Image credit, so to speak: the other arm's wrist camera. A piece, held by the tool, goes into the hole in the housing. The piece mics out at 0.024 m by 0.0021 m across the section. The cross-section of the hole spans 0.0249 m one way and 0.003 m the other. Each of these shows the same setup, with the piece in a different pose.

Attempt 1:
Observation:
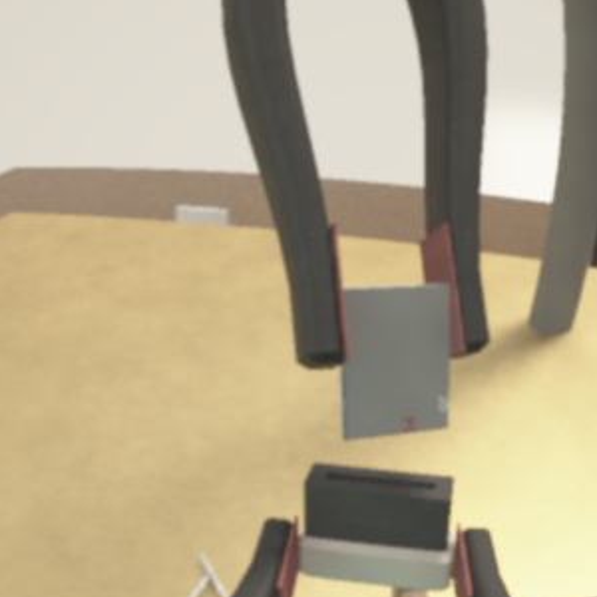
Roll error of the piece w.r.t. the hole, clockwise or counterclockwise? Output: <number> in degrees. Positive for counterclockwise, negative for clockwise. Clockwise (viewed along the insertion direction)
+27
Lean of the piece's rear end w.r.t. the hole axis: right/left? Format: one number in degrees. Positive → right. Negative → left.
-4
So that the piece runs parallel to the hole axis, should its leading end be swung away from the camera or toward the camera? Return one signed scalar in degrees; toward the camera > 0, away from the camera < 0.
-7
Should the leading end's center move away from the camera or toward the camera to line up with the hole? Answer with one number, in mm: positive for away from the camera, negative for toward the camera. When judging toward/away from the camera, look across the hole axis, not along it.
+0.3
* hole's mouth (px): [380, 481]
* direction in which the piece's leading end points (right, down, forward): [0.01, 0.98, 0.21]

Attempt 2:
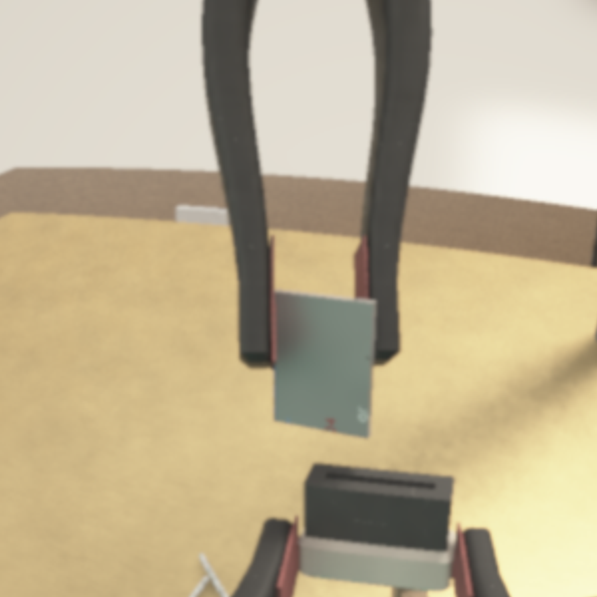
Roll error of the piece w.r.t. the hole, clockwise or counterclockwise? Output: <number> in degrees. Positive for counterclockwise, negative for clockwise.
-11
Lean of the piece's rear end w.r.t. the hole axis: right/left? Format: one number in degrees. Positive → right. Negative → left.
0
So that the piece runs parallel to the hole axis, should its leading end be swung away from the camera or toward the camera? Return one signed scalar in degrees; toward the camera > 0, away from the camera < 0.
0
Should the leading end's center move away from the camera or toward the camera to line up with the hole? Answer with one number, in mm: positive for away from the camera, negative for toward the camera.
-11.8
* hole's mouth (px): [380, 481]
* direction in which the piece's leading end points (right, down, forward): [-0.06, 0.94, 0.33]

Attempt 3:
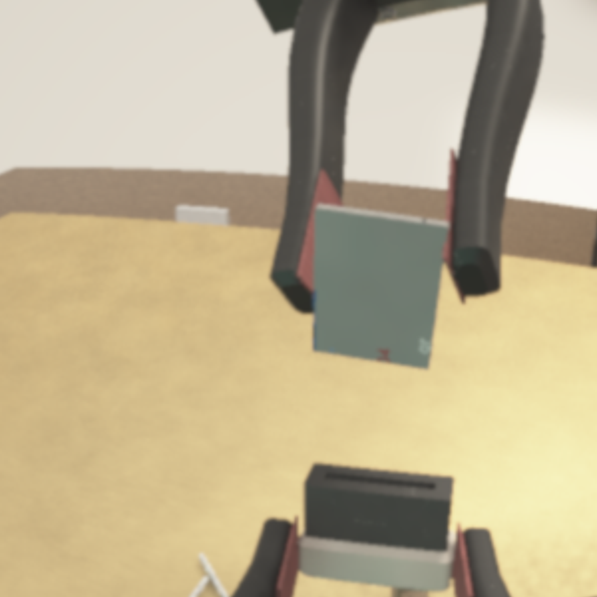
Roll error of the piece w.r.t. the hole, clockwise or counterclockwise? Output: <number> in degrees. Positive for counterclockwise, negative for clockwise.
-1
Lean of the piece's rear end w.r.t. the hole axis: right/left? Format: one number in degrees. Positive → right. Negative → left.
+2
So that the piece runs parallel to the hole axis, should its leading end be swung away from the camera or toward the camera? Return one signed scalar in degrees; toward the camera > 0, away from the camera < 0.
+18
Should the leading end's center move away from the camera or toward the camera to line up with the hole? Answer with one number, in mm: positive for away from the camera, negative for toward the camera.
+3.3
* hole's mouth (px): [380, 481]
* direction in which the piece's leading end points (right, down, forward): [-0.09, 0.79, 0.61]

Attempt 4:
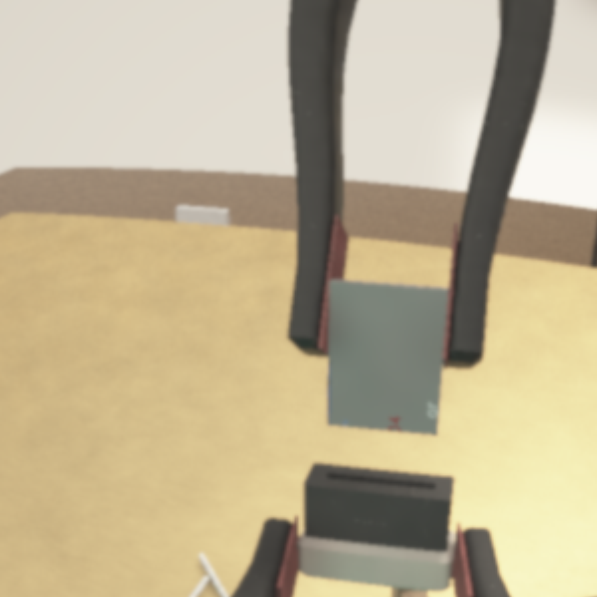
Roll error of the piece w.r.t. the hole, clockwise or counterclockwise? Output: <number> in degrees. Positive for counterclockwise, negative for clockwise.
0
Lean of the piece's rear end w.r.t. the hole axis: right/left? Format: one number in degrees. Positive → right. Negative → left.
0
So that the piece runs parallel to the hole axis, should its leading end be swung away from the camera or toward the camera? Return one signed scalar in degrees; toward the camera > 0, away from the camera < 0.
0
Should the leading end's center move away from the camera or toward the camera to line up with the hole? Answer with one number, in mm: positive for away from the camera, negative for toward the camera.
0.0
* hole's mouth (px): [380, 481]
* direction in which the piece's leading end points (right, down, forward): [-0.06, 0.94, 0.33]

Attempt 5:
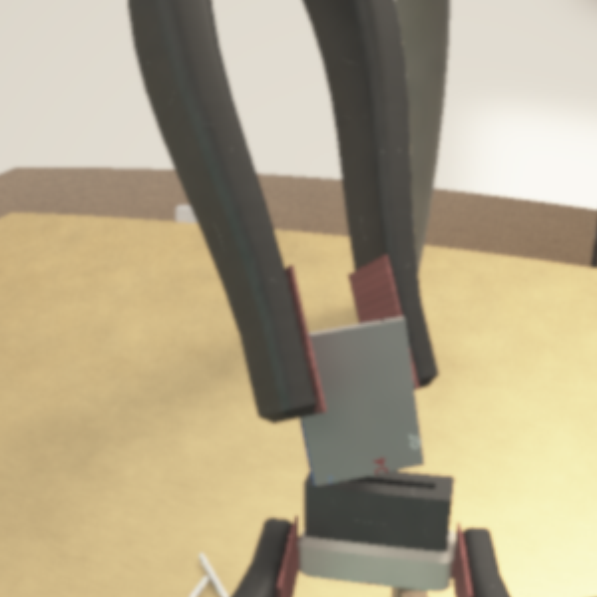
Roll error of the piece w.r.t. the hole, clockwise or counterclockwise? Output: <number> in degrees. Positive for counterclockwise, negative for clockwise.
+17
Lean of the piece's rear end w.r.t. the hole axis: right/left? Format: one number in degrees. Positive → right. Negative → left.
-10
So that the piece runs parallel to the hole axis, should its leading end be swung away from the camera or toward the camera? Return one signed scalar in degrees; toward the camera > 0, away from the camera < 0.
-3
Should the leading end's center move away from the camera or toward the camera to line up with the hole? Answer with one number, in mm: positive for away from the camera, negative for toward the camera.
+7.4
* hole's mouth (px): [380, 481]
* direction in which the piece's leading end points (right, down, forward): [0.13, 0.95, 0.29]

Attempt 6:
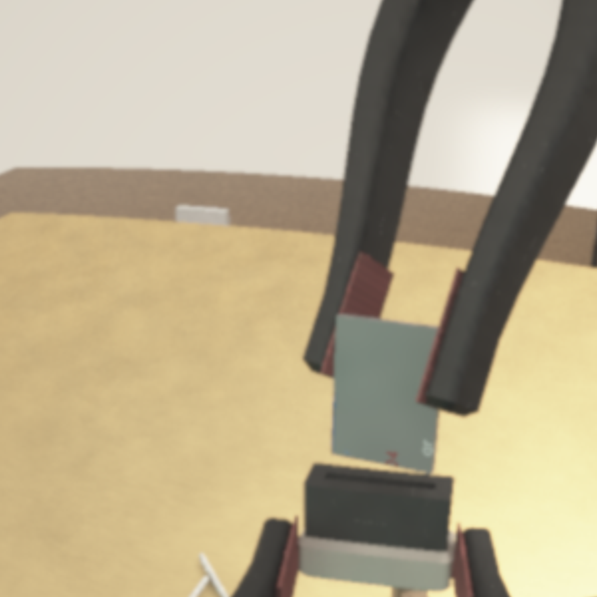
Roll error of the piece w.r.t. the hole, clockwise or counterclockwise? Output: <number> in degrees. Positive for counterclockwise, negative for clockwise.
-14
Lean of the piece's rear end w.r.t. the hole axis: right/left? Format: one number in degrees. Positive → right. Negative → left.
+1
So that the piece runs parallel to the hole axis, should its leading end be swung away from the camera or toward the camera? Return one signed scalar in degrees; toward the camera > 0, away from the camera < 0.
-5
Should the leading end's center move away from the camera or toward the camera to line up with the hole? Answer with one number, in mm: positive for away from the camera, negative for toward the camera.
-0.4
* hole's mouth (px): [380, 481]
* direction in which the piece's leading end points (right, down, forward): [-0.07, 0.97, 0.24]

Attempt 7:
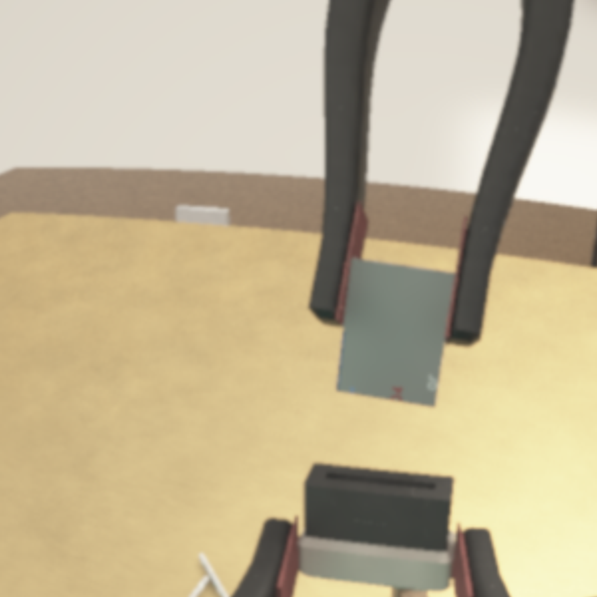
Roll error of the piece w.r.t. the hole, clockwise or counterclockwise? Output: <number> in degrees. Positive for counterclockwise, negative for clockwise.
-2
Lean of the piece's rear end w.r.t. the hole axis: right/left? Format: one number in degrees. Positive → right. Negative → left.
+5
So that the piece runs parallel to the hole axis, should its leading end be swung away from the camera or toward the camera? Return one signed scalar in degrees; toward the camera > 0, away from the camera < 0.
-6
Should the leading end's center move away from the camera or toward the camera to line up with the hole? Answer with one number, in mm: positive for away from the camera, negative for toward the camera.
-16.2
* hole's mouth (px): [380, 481]
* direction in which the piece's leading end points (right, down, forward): [-0.14, 0.96, 0.23]

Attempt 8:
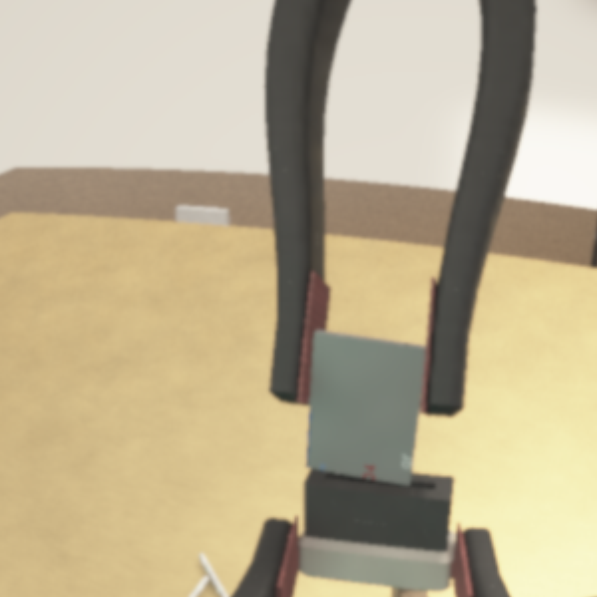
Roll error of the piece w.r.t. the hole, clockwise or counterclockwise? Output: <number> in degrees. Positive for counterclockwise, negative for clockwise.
-3
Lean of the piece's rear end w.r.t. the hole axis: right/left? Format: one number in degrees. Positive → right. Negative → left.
+3
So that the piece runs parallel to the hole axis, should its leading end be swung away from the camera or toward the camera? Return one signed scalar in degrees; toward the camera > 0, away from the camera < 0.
-1
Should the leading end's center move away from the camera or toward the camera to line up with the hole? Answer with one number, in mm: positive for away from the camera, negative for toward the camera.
-0.9
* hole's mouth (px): [380, 481]
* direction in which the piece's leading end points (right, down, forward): [-0.11, 0.94, 0.31]
